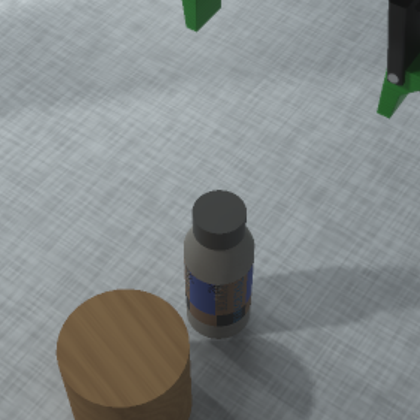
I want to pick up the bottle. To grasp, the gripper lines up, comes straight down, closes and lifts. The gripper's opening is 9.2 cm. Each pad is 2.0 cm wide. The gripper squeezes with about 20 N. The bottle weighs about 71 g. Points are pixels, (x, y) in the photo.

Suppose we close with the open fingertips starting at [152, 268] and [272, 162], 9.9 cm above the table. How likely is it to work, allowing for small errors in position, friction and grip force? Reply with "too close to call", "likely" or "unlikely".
too close to call
